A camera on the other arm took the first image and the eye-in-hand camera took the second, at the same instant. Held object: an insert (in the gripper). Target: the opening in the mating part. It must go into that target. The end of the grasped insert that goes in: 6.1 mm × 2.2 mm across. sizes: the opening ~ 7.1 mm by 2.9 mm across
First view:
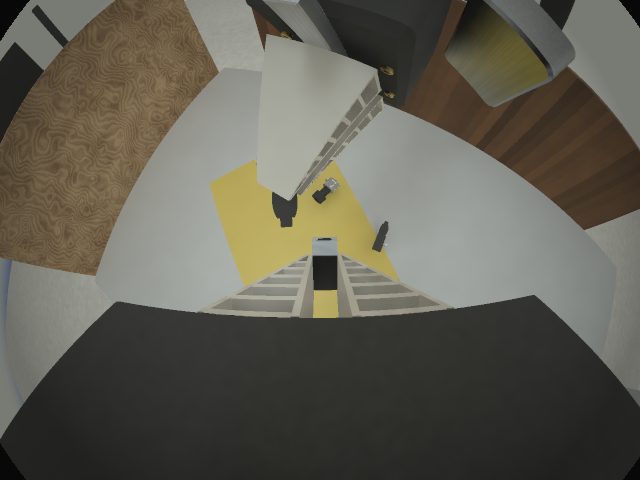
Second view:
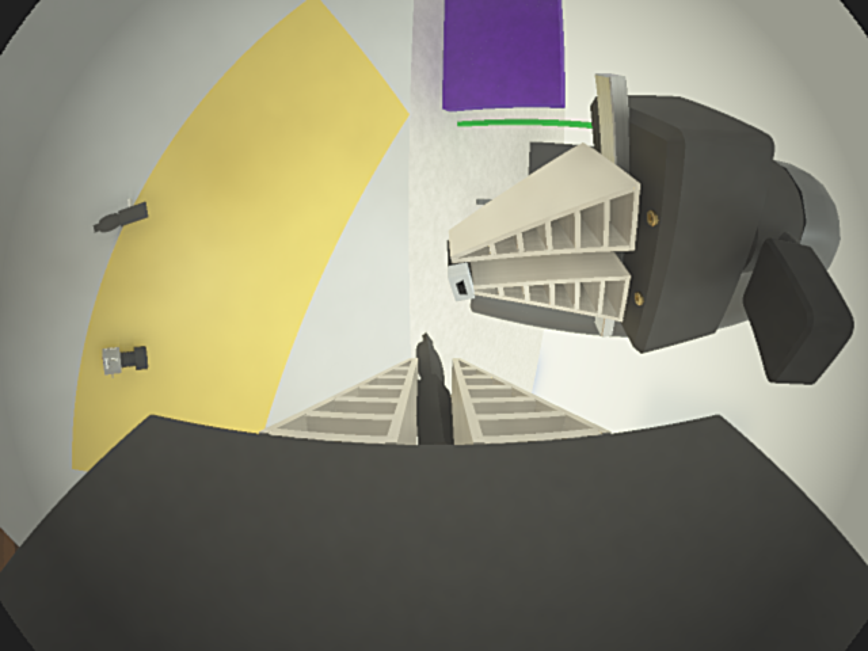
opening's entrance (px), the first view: x=324, y=239
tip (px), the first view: x=286, y=226
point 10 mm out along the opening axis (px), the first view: x=324, y=216
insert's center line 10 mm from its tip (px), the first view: x=285, y=207
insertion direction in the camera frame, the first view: [0.01, 0.94, 0.33]
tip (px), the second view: x=427, y=337
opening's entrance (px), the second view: x=461, y=288
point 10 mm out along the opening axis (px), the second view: x=462, y=309
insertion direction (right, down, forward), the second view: [0.01, -0.74, 0.68]
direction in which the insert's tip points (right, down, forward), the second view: [-0.11, -0.71, 0.70]
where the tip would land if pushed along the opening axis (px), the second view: x=427, y=334
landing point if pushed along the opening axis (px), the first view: x=286, y=228
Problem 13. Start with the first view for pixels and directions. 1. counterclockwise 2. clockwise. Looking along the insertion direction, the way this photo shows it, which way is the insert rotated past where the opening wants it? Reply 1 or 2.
1
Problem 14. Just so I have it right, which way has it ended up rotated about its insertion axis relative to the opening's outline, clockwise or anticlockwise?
Anticlockwise
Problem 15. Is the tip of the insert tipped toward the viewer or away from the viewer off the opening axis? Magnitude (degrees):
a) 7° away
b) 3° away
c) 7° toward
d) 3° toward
a
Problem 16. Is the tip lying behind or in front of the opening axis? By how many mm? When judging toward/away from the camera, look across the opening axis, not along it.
behind, 19.5 mm
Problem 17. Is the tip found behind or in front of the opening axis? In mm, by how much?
behind, 19.5 mm
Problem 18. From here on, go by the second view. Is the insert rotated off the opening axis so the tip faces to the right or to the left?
left
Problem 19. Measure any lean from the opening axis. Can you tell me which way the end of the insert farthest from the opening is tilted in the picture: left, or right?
Right
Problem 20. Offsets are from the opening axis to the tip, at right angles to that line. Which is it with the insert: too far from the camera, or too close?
Too far from the camera, 23.2 mm.
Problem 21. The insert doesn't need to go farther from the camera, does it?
No, it doesn't.
